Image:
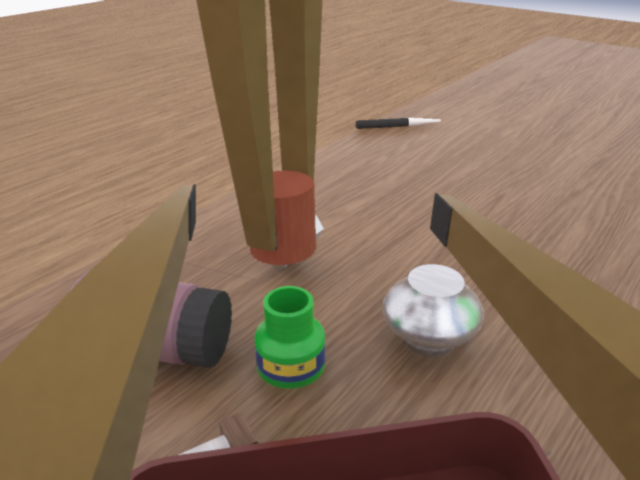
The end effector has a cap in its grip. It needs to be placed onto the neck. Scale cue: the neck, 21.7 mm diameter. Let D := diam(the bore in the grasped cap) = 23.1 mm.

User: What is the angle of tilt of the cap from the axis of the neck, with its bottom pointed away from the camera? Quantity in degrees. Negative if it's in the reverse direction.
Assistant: -3.1
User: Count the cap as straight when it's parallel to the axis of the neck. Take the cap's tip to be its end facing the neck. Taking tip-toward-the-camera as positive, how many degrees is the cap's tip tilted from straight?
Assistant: 3.1 degrees
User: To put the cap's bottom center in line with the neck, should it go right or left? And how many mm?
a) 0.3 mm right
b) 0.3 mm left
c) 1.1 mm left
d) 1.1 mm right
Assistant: d
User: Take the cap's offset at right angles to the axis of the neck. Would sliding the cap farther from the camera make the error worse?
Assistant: No
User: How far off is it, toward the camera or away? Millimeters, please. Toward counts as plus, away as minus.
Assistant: +1.9 mm
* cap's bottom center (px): (283, 248)
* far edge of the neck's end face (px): (287, 286)
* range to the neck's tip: 25.5 cm
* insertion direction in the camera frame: [0.00, 0.86, 0.52]
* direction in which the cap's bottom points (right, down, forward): [0.02, 0.88, 0.47]
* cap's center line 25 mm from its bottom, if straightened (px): (280, 193)
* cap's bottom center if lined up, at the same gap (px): (285, 245)
